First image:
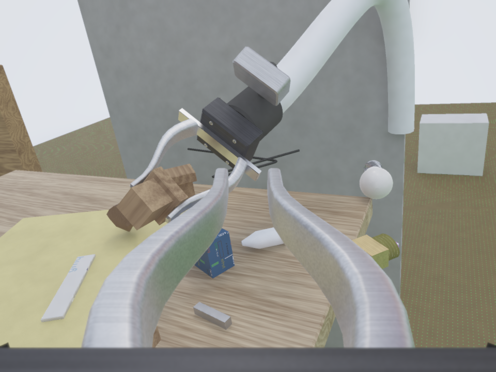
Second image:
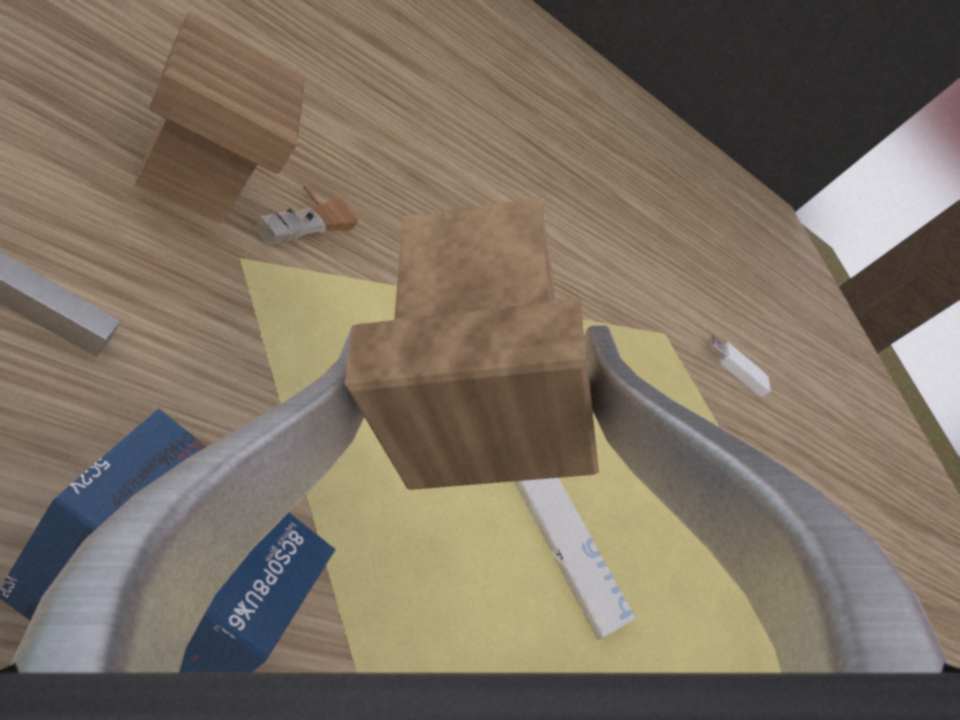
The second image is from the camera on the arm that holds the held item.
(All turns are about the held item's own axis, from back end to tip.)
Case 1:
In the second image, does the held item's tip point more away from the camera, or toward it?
Away
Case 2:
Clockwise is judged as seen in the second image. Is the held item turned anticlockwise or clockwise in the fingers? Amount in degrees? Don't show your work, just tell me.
Anticlockwise, 10 deg
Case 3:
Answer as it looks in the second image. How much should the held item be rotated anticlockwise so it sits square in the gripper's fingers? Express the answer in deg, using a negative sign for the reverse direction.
-10
